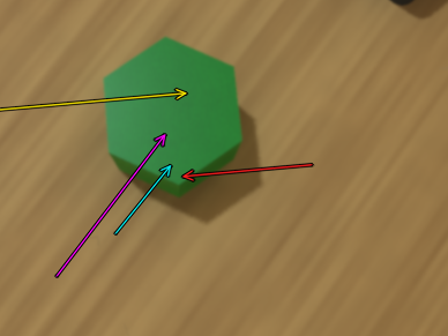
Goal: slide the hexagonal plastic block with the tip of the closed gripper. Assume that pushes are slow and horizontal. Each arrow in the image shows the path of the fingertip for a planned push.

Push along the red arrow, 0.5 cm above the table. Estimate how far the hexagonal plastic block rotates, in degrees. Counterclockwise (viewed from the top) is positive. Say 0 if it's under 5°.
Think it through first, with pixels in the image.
The push goes from (311, 164) to (183, 176).
In the image, it goes mostly left.
The center of mass is at (172, 121). Projected to the push's height, it's at (173, 128).
The push's line passes below the center of mass.
Pushing left, below the center of mass, turns it clockwise.
Answer: -25
